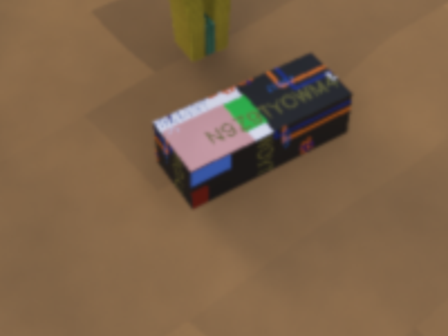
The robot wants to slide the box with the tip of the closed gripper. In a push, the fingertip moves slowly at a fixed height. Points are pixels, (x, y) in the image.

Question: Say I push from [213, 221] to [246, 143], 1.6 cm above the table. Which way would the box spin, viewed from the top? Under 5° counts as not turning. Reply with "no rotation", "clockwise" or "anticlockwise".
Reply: clockwise
